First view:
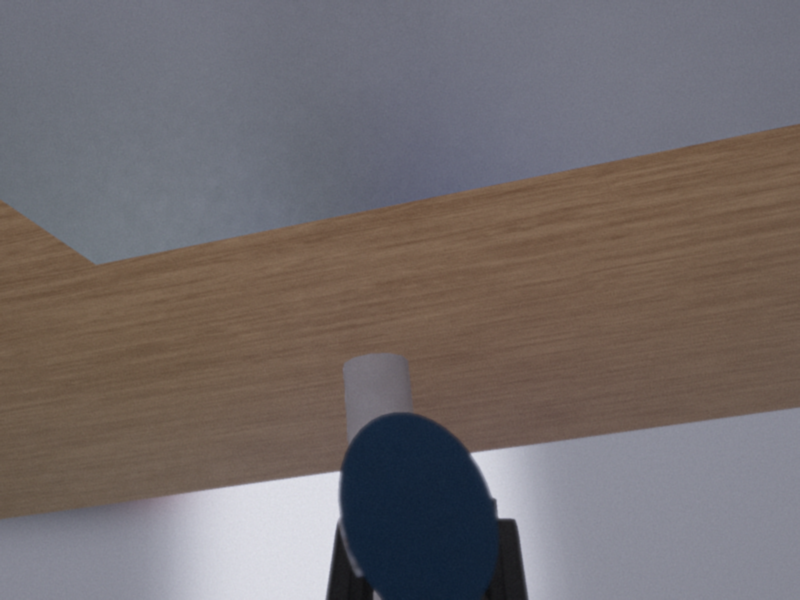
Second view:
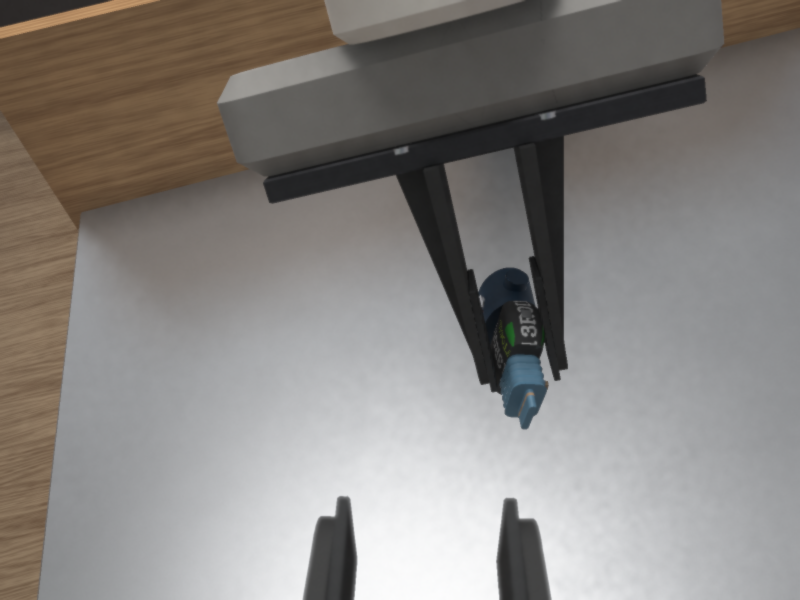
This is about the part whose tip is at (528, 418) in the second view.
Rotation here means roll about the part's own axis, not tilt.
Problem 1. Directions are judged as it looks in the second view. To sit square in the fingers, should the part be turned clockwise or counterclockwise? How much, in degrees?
counterclockwise, 21 degrees
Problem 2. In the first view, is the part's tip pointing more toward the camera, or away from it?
away
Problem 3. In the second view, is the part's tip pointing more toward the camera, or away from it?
toward
